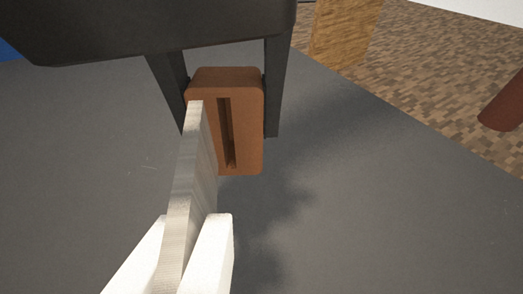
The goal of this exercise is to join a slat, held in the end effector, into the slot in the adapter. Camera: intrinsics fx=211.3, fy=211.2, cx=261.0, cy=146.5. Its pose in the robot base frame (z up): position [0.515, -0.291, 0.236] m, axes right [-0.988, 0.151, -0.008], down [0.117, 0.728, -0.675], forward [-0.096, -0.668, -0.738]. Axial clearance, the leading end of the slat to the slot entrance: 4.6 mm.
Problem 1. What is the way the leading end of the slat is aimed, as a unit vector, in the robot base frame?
[-0.06, -1.00, 0.05]

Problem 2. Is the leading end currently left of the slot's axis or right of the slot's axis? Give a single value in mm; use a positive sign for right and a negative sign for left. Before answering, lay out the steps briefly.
Leading end at [206, 137], slot at [227, 137]
Gap along the axis ≈ 4.6 mm
Pushed straight in, it lands at [207, 132]
Its miss has a component of 21.1 px left
Scale that way ≈ 1.95 px/mm
Offset = 21.1 / 1.95 = 10.8 mm
Answer: -10.8

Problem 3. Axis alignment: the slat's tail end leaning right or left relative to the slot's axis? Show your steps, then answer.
Leading end at [206, 137]
30 mm back along its center line: [201, 191]
If it were straight, that would be at [194, 183]
The difference has a component of 7.9 px right
At about 2.58 px/mm, that's 7.9 / 2.58 = 3.1 mm
Its tail end leans asin(3.1 / 30) = 6° that way, so its leading end points left
Answer: right

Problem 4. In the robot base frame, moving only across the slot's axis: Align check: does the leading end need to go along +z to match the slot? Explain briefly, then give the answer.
Move right ≈ 10.8 mm, along [-0.95, 0.14, -0.29]
Move farther from the camera ≈ 1.2 mm, along [0.30, 0.10, -0.95]
z: 10.8 × -0.29 + 1.2 × -0.95 = -4.3 mm
Answer: no

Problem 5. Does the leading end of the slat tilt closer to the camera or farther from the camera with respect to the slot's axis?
closer

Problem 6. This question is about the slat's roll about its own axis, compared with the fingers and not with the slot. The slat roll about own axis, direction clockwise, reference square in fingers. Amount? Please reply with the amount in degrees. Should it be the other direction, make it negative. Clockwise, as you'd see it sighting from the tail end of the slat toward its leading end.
+1

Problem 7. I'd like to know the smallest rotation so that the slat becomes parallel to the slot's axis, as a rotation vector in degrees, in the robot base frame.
[11, -1, -3]

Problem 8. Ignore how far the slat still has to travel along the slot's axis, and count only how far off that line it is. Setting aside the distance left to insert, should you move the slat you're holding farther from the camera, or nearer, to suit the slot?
Farther

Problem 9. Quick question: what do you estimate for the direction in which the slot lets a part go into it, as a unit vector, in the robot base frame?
[-0.10, -0.99, -0.14]
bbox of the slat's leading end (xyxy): [188, 99, 218, 164]
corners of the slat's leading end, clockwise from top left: [188, 100], [203, 99], [218, 163], [208, 164]
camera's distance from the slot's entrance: 11.4 cm
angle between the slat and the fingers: 36 degrees
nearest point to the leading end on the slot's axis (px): [227, 143]
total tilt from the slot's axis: 11 degrees
